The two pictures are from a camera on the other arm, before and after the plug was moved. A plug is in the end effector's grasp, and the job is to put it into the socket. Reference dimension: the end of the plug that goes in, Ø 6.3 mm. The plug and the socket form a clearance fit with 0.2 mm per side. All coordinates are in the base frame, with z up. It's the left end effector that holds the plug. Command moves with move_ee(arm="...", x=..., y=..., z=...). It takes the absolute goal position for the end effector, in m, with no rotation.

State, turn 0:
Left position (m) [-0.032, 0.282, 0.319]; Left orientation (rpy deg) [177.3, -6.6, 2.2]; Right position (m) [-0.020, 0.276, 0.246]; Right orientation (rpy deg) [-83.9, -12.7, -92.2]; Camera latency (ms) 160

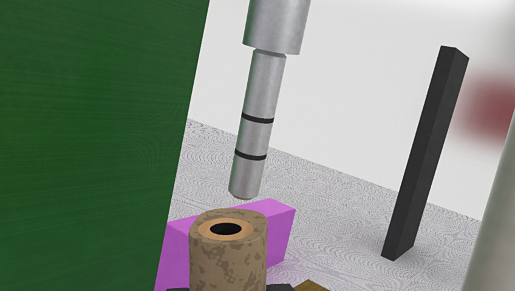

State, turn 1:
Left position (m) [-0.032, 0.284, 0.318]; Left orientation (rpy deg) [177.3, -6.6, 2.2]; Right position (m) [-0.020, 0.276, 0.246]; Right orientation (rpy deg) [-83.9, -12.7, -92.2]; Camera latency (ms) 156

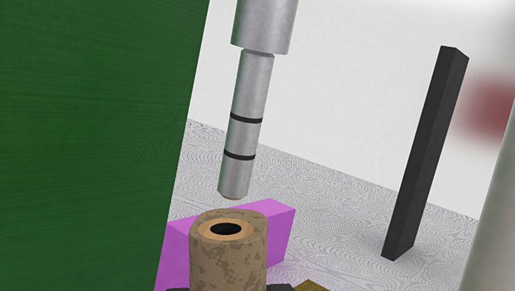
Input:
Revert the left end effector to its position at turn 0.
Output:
move_ee(arm="left", x=-0.032, y=0.282, z=0.319)

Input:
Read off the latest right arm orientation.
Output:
[-83.9, -12.7, -92.2]
